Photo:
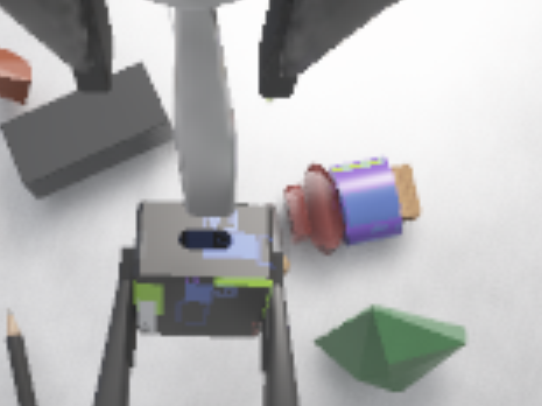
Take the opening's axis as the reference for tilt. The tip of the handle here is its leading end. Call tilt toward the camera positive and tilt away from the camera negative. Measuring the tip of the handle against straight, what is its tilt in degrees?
-13°

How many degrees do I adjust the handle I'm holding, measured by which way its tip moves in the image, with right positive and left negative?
-3°

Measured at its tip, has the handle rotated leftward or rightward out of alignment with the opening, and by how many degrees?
Rightward, 3°
